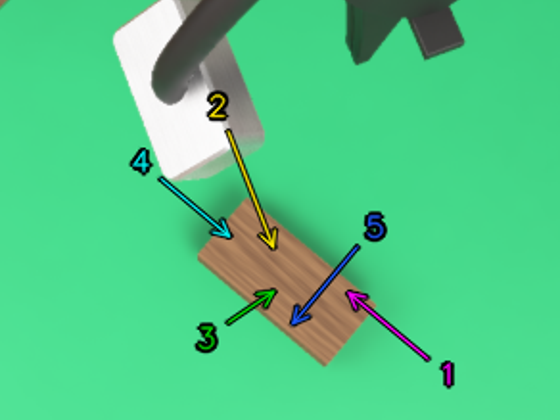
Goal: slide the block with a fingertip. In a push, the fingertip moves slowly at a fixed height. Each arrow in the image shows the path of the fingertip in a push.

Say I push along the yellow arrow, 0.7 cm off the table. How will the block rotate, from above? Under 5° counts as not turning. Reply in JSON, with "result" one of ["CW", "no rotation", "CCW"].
{"result": "CCW"}
